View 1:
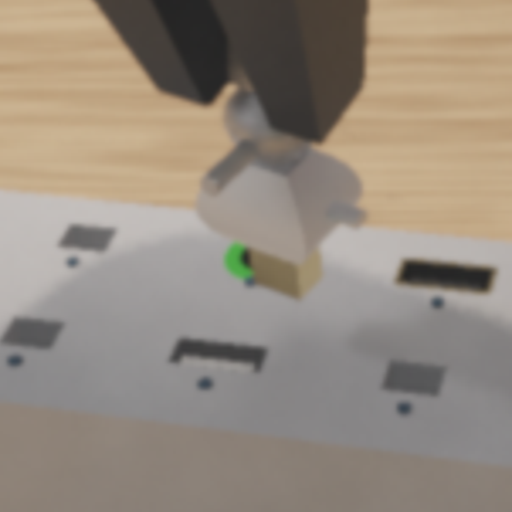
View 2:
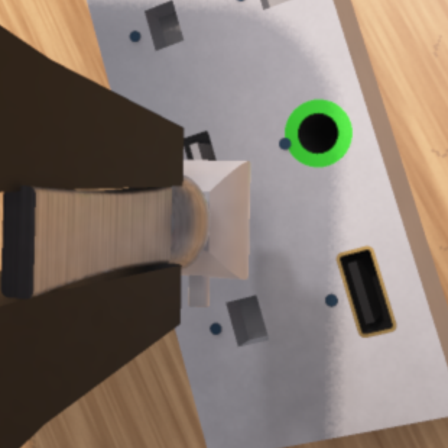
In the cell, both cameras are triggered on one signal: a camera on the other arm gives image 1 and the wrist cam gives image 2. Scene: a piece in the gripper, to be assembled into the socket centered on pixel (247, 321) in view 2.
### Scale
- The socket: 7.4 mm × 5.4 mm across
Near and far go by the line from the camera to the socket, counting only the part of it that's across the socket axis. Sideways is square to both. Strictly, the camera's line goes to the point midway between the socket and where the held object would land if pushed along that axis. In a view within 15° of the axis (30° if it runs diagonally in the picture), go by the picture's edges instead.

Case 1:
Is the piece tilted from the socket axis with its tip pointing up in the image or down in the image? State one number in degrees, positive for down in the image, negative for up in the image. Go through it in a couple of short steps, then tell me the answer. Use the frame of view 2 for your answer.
Tip at [230, 214]
50 mm back along its center line: [83, 233]
If it were straight, that would be at [84, 230]
The difference has a component of 2.7 px down in the image
At about 10.25 px/mm, that's 2.7 / 10.25 = 0.3 mm
Its rear end leans asin(0.3 / 50) = 0° that way
Answer: 0

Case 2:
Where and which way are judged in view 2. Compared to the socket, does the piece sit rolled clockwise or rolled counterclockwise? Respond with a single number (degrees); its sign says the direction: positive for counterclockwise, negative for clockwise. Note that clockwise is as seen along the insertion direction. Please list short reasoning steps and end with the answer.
Across its tip, its midline runs from [229, 238] to [230, 191]
Matched to the socket, that would run from [236, 237] to [223, 192]
So it's rolled about 18° clockwise
Answer: -18

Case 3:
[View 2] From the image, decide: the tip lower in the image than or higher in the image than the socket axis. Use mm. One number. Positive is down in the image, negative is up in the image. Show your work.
Tip at [230, 214], socket at [247, 321]
Gap along the axis ≈ 9.4 mm
Pushed straight in, it lands at [246, 212]
Its miss has a component of 102.8 px up in the image
Scale that way ≈ 6.22 px/mm
Offset = 102.8 / 6.22 = 16.5 mm
Answer: -16.5
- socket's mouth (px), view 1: [414, 378]
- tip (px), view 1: [288, 281]
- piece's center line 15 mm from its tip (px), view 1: [278, 187]
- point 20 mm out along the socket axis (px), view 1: [405, 255]
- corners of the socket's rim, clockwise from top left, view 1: [390, 359], [447, 366], [438, 396], [380, 389]
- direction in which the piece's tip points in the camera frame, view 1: [0.04, 0.82, 0.57]
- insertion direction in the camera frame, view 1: [0.05, 0.82, 0.57]
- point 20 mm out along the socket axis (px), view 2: [209, 342]
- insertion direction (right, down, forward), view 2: [0.37, 0.03, 0.93]
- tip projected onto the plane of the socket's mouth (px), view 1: [295, 336]
